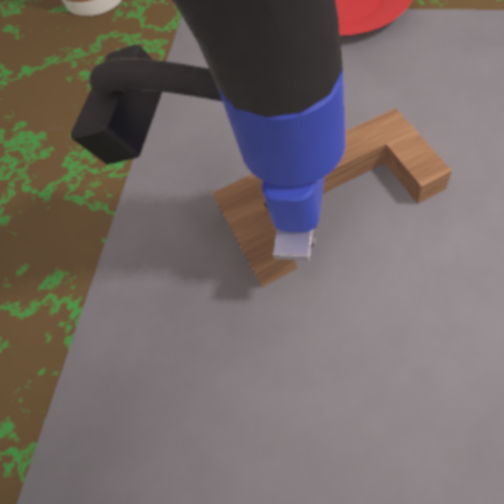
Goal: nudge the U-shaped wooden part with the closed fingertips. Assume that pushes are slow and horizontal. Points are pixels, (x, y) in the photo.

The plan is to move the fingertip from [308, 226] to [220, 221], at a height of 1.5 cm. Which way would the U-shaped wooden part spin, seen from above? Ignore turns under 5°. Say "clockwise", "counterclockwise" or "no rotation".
clockwise
